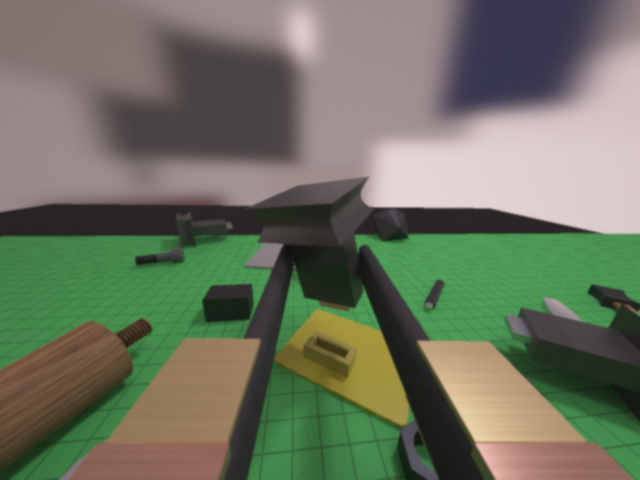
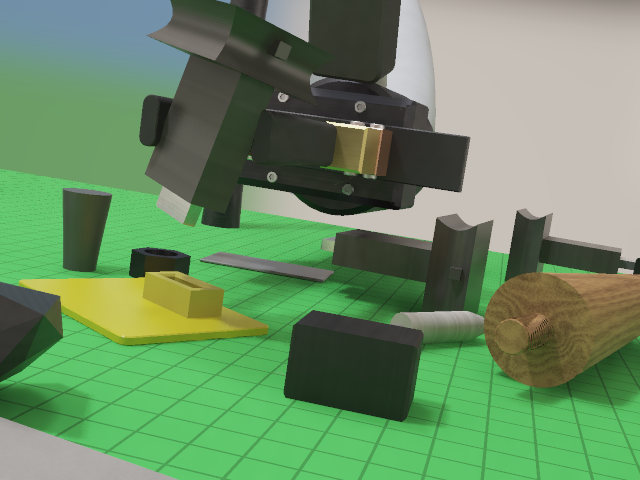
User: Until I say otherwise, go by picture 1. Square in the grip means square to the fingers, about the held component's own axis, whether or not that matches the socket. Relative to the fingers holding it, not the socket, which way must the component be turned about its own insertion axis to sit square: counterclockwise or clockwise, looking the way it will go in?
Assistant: Counterclockwise

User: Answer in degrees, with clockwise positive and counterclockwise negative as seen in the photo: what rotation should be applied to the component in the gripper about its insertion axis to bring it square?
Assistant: -30°

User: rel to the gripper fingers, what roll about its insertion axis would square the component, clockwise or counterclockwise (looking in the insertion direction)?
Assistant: counterclockwise

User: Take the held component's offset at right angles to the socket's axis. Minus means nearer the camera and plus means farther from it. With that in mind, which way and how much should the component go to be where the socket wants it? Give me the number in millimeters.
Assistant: -7.2 mm

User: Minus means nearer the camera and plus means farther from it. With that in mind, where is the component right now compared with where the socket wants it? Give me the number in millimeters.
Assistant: +7.2 mm

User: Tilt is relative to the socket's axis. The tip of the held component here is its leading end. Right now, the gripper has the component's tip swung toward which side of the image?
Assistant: Right

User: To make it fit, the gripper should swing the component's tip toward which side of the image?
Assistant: Left

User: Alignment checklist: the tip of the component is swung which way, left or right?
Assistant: right

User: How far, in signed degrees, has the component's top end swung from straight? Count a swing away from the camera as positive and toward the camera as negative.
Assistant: -6°

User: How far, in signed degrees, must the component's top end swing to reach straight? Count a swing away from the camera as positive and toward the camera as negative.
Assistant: +6°

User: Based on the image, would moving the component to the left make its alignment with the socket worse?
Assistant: No

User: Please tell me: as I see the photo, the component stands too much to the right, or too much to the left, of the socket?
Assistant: Too much to the right
